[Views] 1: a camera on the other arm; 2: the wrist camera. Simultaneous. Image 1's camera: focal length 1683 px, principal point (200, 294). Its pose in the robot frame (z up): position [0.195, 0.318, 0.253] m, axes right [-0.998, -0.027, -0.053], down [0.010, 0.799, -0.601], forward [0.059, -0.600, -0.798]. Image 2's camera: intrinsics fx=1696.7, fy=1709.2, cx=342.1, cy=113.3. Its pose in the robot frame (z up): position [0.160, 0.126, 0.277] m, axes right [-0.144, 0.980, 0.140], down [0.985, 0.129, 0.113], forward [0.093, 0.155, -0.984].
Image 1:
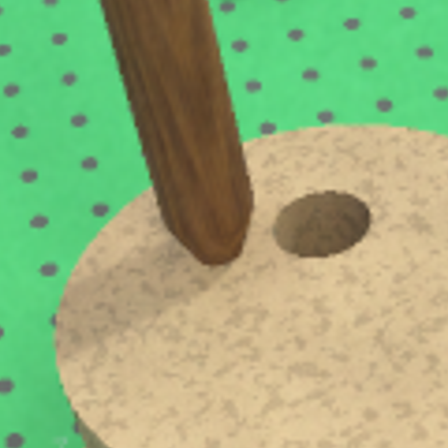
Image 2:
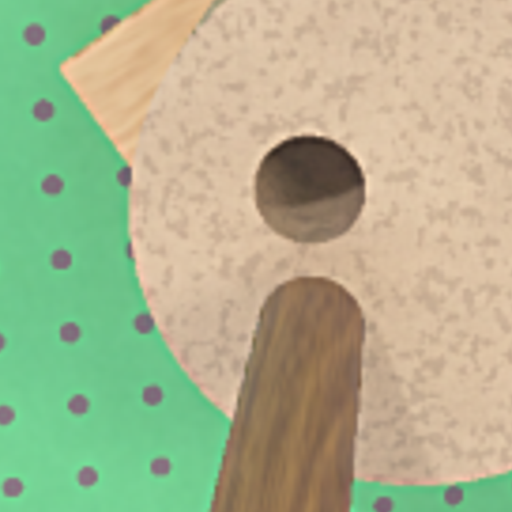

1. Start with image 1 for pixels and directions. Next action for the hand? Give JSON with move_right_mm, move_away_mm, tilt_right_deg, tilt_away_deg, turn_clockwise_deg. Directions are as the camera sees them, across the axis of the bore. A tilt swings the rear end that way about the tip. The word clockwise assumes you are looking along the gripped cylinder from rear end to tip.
{"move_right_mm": 15.8, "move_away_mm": 0.4, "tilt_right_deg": 0, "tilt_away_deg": 0, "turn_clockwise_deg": 0}
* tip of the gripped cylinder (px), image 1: (218, 248)
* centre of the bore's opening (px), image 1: (321, 223)
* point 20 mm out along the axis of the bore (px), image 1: (300, 119)
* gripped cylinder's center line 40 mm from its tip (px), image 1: (161, 30)
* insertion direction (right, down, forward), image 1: [0.20, 0.71, 0.67]
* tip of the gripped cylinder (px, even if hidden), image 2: (315, 304)
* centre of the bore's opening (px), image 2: (309, 190)
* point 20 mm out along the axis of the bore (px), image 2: (299, 237)
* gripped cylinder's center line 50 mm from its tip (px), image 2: (287, 470)
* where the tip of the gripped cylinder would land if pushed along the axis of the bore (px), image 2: (315, 304)
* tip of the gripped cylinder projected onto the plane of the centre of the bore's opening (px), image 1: (218, 249)
